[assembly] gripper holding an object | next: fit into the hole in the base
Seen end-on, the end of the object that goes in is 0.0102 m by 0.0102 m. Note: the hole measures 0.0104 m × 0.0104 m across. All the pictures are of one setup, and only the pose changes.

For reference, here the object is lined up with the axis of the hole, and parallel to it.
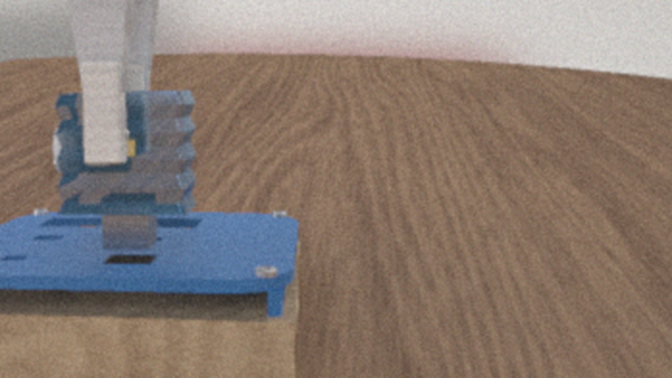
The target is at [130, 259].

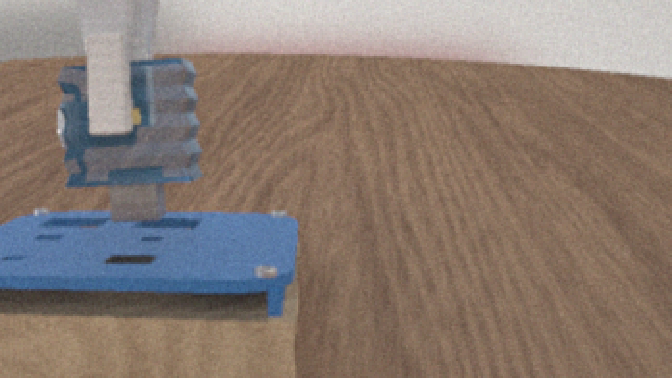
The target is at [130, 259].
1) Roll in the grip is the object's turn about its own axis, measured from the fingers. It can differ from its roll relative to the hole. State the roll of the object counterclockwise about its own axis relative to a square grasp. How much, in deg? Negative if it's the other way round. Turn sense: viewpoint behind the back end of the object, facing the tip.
0
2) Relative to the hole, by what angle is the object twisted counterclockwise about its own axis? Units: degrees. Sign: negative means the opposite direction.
0
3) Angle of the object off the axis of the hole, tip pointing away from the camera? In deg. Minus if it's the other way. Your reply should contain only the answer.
-3
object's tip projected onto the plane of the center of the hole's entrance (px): [139, 259]

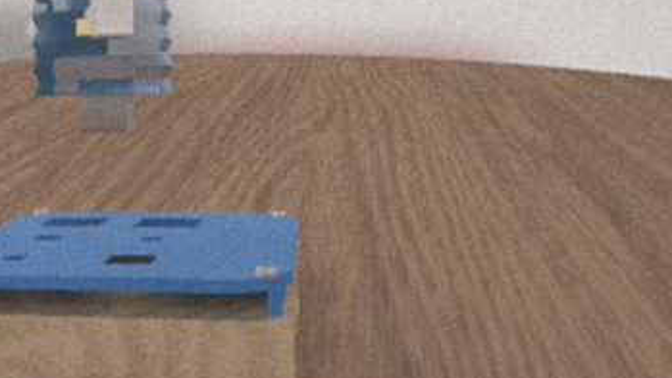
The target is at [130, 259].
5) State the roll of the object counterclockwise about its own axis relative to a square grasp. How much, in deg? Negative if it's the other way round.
-22
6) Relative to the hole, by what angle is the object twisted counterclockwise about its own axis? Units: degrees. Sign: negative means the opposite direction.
2
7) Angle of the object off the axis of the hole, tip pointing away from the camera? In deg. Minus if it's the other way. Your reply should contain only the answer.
1
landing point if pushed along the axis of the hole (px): [111, 259]

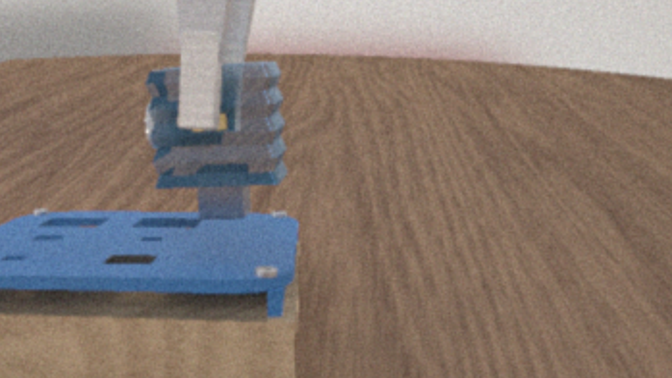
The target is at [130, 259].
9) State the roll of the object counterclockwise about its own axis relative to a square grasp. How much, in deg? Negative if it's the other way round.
0
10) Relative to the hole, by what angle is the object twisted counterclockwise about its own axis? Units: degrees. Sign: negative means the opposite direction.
-5
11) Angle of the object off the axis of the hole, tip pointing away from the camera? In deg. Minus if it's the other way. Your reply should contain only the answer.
3
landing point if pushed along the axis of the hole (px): [225, 252]

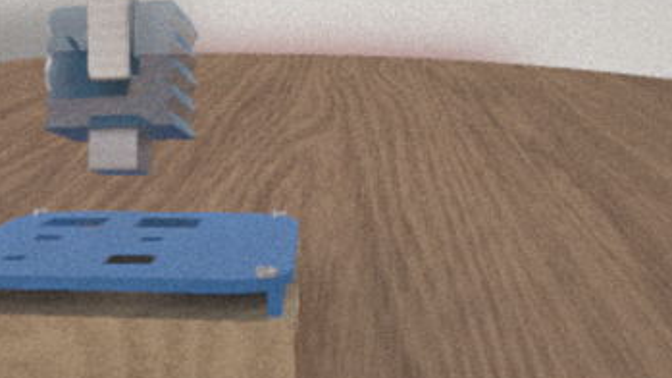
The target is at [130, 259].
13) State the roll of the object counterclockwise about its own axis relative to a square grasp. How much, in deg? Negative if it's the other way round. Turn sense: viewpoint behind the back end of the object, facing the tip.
-15
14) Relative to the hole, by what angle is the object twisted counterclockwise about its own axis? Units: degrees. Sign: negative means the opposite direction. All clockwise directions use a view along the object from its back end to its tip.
-7
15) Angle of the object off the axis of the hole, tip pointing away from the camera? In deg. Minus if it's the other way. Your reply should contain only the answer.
-12
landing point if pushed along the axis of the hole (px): [122, 268]

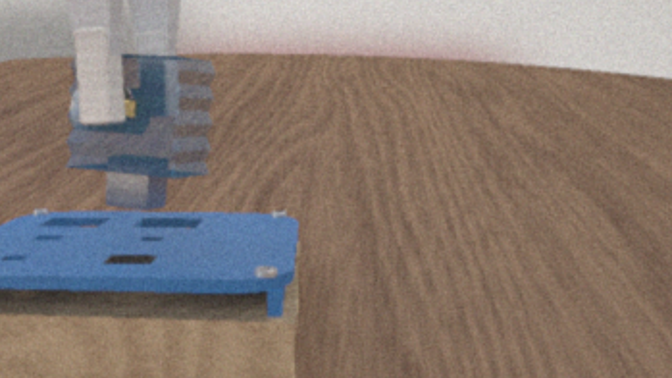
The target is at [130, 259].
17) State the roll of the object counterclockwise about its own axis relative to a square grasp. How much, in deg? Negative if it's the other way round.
0
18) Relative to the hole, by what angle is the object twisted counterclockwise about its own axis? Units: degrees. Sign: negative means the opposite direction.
-16
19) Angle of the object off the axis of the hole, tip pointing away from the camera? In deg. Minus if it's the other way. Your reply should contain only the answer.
0
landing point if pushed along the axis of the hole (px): [136, 252]

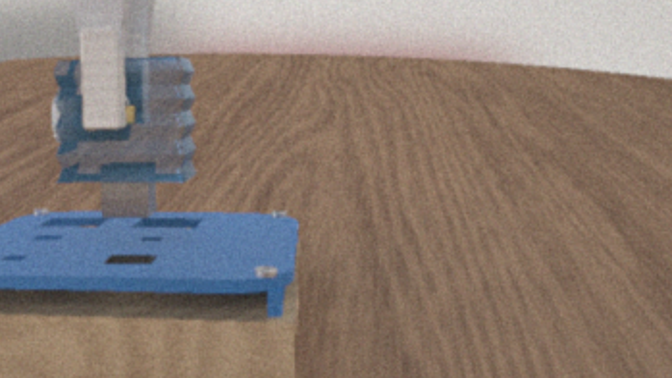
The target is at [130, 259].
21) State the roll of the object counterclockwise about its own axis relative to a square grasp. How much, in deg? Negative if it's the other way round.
0
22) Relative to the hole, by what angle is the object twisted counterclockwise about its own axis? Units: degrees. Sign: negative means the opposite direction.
0
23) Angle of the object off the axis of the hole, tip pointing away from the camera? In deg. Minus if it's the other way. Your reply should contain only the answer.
0
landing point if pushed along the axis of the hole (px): [130, 259]
